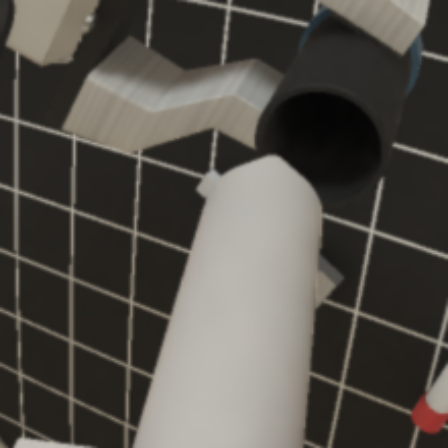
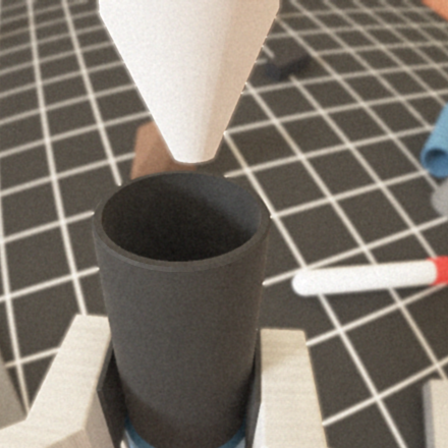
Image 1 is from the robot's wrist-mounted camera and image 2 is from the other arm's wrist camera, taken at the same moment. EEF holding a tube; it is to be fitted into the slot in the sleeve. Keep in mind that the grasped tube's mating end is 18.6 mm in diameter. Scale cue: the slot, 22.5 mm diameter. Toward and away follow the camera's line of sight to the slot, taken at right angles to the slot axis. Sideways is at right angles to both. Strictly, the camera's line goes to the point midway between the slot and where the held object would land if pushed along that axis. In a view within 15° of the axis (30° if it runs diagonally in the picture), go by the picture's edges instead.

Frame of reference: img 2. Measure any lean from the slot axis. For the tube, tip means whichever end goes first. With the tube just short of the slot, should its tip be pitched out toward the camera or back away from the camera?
Back away from the camera
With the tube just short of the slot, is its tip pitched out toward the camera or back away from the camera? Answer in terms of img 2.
Out toward the camera
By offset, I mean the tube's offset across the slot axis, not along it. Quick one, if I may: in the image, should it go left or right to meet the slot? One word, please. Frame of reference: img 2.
left
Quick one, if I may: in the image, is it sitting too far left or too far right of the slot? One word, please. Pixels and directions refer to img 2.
right
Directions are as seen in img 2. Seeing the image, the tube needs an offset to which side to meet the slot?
The left
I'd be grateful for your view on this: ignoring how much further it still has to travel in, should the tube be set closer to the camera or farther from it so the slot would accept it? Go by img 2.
farther
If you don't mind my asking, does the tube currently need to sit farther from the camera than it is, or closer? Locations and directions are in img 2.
farther
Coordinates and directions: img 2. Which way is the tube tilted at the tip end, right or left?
Right
